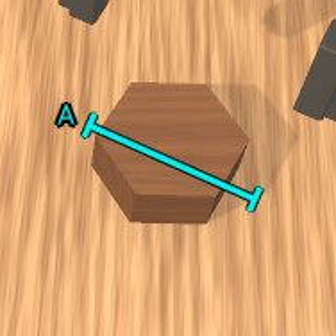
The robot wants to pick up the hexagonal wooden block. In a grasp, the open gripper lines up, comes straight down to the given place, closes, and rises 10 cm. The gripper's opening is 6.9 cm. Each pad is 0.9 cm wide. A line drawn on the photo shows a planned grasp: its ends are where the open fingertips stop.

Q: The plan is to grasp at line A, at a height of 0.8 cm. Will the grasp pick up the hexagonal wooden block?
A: Yes
